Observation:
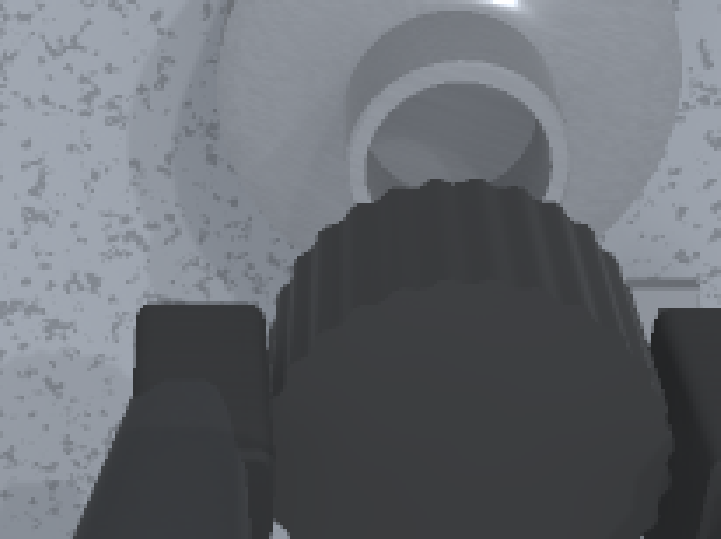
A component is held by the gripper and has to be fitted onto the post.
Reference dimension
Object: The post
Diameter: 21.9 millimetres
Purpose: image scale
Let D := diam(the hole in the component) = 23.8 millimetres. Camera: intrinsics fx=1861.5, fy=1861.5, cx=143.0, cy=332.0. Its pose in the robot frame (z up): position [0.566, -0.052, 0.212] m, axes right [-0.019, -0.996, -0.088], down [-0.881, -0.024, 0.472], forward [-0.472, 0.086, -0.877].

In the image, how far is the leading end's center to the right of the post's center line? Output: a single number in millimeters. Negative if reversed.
-3

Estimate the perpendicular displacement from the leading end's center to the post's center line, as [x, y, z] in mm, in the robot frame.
[0.5, -2.6, 0.0]

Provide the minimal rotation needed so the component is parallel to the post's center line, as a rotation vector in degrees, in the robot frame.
[0, -1, 0]

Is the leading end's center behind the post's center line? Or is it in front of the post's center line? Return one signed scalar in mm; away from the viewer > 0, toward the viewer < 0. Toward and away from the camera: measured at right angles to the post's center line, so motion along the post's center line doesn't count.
0

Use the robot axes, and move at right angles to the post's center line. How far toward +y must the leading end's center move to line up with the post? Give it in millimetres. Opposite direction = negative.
-3

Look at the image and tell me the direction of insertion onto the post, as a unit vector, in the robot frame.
[0.00, 0.00, -1.00]

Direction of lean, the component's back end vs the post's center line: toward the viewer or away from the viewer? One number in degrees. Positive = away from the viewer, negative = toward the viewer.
-1
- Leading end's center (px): (451, 346)
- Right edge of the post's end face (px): (567, 152)
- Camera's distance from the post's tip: 18.4 cm
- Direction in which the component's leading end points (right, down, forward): [0.10, -0.45, 0.89]
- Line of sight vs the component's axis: 28 degrees
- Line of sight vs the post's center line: 23 degrees
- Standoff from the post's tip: 35 mm
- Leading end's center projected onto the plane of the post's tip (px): (431, 173)
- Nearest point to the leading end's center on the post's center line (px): (484, 341)
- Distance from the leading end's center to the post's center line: 3 mm
